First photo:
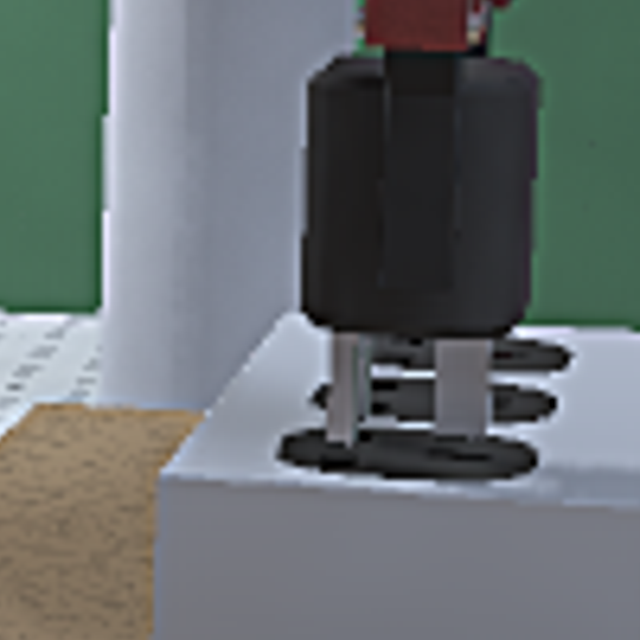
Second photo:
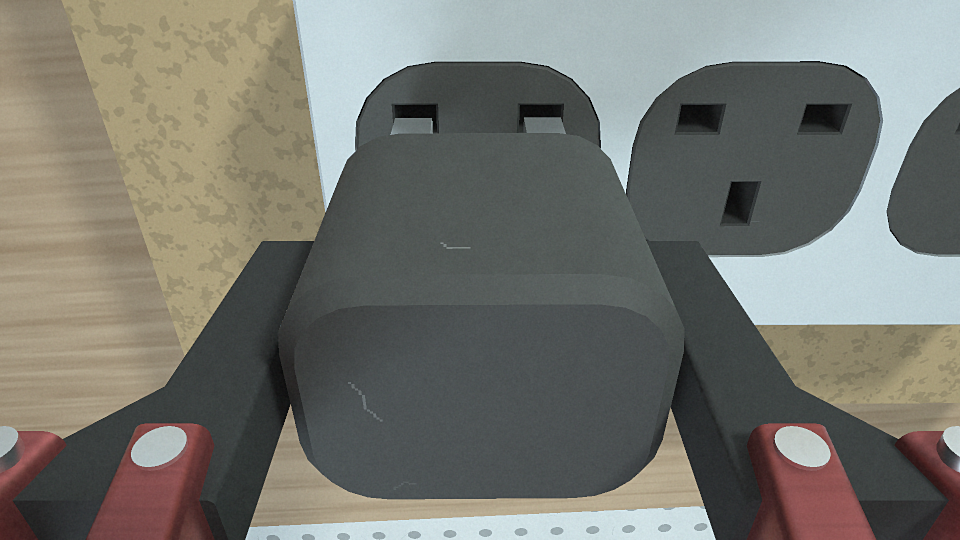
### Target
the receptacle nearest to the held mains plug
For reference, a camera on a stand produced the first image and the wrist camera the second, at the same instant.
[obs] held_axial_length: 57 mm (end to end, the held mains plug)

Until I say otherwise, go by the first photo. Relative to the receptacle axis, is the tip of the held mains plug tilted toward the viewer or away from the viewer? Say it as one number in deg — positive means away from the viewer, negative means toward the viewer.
0
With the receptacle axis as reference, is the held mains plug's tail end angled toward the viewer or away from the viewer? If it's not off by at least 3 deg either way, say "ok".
ok
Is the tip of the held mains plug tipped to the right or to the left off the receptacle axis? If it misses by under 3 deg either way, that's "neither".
neither
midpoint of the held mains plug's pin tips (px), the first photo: [410, 434]
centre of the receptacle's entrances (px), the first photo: [407, 453]
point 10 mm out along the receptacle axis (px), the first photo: [410, 389]
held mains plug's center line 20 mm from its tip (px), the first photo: [416, 306]
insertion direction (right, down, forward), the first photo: [-0.02, 0.99, 0.13]
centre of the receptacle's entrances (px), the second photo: [477, 168]
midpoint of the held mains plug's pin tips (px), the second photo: [478, 177]
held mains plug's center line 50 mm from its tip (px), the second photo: [481, 367]
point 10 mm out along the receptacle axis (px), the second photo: [478, 193]
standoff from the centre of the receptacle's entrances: 3 mm
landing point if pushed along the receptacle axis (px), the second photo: [478, 170]
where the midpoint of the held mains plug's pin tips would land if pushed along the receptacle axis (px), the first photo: [410, 453]
